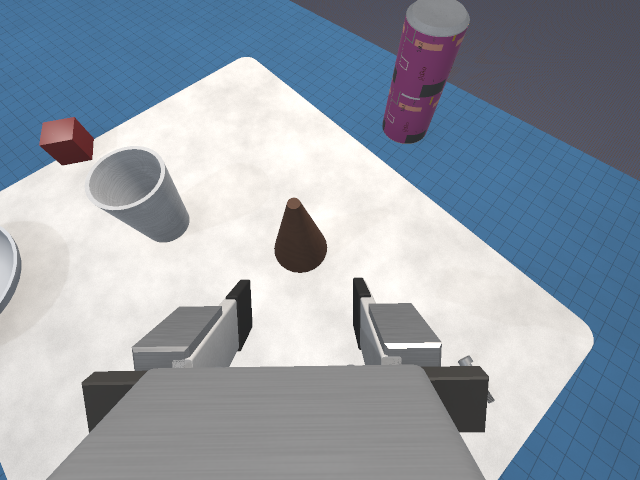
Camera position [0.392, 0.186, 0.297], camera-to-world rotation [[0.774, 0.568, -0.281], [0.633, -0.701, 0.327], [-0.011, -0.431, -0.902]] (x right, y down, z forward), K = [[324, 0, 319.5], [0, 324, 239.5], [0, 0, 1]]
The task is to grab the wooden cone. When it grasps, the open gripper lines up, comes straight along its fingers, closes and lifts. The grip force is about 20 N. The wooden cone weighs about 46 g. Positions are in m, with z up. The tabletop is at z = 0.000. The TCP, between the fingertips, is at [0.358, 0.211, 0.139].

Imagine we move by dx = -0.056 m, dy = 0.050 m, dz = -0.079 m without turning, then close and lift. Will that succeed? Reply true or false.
false

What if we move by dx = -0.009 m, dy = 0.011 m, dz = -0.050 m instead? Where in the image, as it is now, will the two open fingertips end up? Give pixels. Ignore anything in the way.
[268, 301] and [344, 300]

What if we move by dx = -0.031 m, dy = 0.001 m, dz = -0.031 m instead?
[226, 284] and [308, 282]

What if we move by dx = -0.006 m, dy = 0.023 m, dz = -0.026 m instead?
[280, 278] and [363, 277]

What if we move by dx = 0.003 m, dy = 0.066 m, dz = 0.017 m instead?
[340, 200] and [438, 198]
